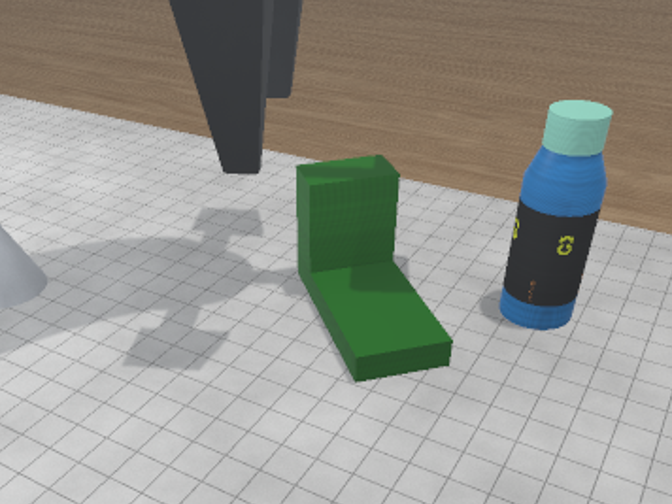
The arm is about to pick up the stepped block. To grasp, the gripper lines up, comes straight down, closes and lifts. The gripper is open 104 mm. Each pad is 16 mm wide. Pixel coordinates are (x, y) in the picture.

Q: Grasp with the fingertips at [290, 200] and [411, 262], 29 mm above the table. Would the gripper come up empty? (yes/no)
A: no
